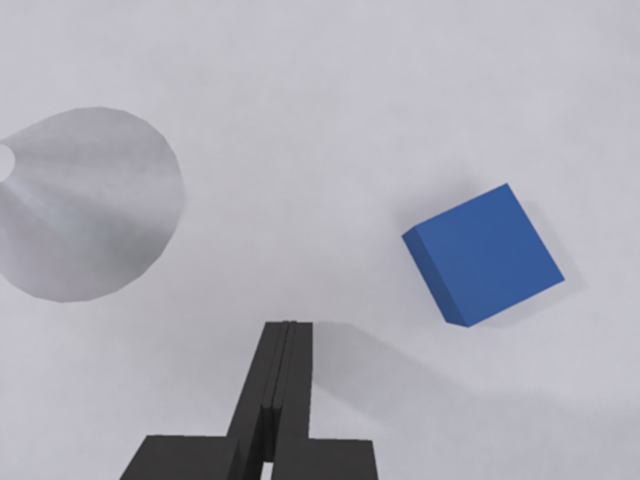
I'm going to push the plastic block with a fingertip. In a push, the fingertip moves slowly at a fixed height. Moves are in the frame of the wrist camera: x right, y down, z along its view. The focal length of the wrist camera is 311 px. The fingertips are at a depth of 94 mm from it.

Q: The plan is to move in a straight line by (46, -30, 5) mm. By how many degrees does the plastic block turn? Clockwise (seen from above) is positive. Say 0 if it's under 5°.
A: 26

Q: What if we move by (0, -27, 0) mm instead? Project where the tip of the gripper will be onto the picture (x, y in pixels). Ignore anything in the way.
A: (290, 252)
